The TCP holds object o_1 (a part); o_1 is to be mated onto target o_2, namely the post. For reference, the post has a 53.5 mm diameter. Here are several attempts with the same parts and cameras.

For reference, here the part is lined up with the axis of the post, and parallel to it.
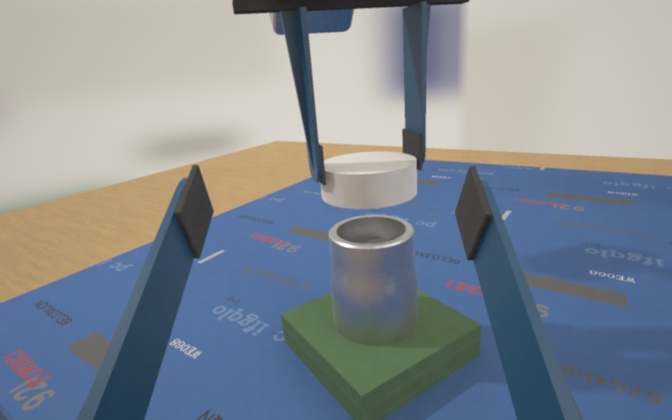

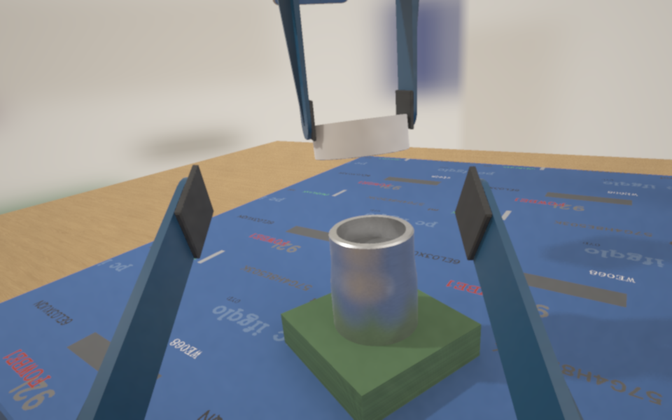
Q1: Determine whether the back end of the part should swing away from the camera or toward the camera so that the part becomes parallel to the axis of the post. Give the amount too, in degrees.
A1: Toward, 8 degrees
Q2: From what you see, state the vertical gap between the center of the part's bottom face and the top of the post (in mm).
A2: 47 mm

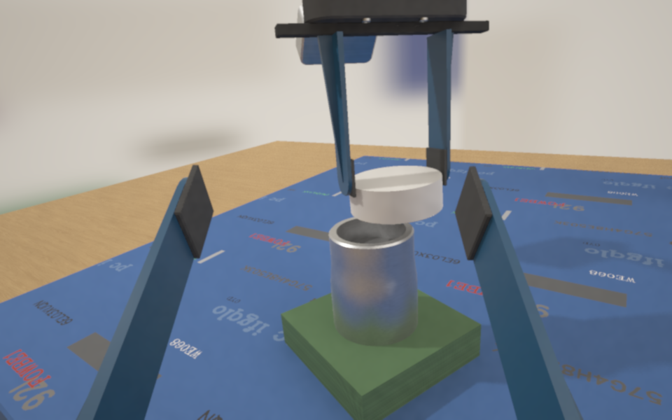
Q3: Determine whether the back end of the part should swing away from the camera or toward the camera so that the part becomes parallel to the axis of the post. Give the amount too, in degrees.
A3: 0 degrees
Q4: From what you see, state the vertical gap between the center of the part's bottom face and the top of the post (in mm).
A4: 11 mm

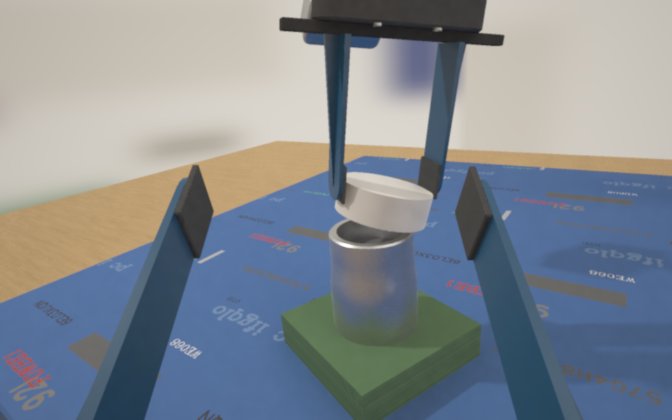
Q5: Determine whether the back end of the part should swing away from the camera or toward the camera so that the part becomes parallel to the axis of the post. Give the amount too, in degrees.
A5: Toward, 4 degrees
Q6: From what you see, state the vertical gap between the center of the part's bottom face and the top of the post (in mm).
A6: 8 mm

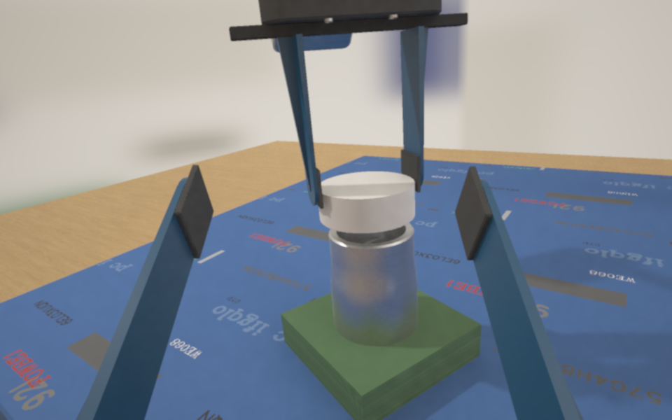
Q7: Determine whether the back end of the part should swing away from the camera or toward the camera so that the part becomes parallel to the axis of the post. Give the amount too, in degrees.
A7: 0 degrees
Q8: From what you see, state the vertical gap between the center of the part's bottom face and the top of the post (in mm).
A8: 11 mm
